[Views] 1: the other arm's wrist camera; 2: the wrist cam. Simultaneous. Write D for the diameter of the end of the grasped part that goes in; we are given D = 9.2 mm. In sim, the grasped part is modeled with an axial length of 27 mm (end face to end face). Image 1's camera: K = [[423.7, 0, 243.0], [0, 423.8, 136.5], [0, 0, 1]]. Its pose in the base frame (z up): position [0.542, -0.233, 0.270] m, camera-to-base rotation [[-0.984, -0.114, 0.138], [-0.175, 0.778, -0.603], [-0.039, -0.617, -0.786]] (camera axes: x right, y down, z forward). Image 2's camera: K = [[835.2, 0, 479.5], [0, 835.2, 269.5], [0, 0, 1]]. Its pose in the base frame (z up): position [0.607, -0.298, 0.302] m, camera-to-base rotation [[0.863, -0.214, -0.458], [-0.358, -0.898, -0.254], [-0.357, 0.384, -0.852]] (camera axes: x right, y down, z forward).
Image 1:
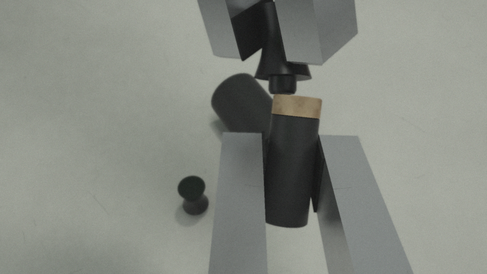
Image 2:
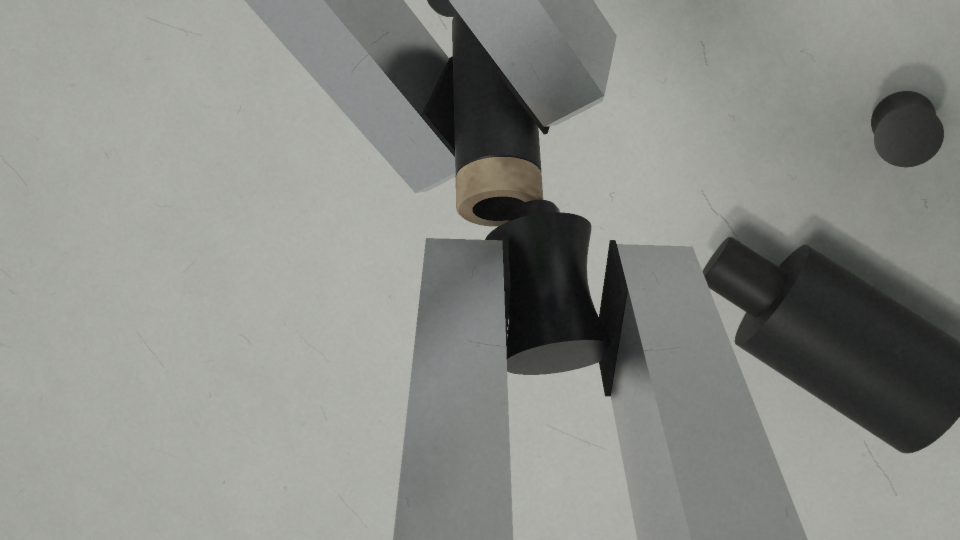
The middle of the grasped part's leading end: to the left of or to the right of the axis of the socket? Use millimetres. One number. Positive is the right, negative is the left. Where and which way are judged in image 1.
-5.0

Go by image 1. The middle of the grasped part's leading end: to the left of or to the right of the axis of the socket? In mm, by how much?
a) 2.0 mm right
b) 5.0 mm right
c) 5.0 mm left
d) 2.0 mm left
c

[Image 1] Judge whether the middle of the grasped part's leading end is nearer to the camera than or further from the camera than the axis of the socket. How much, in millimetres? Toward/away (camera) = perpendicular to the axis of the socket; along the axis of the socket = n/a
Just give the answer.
3.0 mm further

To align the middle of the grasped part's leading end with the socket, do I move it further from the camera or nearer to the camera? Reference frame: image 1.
nearer

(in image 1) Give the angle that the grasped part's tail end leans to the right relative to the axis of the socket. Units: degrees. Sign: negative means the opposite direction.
-5
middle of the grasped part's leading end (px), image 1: (282, 93)
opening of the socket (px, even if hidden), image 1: (297, 96)
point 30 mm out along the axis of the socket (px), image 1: (308, 0)
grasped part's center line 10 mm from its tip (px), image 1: (283, 62)
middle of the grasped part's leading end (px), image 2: (533, 210)
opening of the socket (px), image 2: (500, 209)
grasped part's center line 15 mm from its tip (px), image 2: (547, 289)
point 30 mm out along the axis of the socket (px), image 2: (507, 375)
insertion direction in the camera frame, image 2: [-0.03, -0.93, 0.37]
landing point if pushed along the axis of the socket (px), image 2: (533, 207)
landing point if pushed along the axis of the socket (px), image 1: (282, 95)

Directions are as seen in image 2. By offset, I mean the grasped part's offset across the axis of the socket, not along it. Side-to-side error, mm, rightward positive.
5.8 mm
